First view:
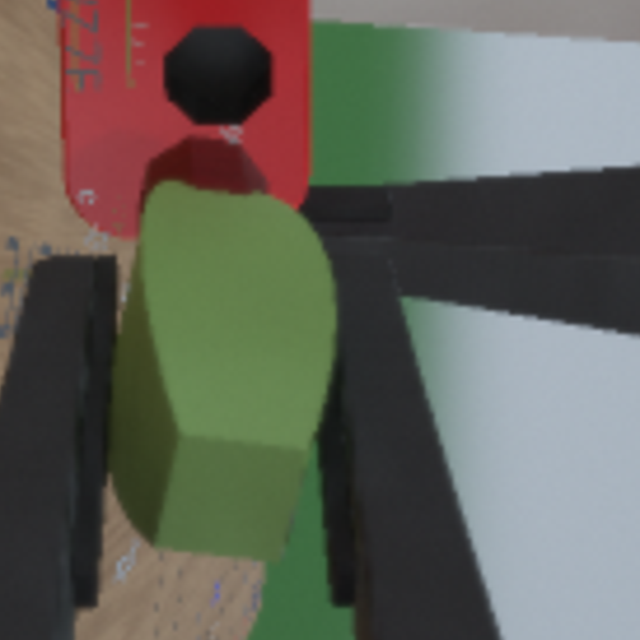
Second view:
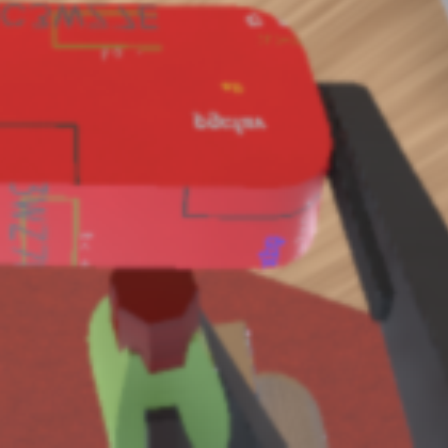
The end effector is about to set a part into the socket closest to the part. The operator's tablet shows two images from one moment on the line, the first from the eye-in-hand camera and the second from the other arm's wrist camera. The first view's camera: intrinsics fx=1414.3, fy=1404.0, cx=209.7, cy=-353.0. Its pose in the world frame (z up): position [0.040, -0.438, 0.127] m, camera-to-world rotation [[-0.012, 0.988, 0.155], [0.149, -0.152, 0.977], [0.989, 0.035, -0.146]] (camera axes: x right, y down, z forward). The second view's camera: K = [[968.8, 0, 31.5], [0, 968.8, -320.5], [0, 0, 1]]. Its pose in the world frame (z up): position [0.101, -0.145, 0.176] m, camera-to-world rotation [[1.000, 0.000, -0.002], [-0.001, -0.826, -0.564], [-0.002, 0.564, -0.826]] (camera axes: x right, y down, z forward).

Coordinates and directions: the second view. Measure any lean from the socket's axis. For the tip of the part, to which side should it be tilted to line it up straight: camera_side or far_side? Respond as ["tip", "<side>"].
["tip", "camera_side"]
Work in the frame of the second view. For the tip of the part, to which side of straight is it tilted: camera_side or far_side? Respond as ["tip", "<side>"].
["tip", "far_side"]
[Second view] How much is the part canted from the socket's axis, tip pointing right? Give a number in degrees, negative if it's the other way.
-4
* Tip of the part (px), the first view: [202, 189]
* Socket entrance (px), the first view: [218, 75]
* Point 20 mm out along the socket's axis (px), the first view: [220, 160]
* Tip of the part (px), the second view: [153, 282]
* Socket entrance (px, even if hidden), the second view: [150, 192]
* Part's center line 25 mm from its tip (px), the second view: [156, 389]
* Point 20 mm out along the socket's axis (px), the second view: [143, 284]
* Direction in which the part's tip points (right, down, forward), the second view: [-0.06, -0.92, -0.38]
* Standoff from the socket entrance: 22.5 mm
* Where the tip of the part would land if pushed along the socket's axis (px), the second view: [162, 180]
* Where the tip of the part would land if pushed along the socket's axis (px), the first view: [202, 89]
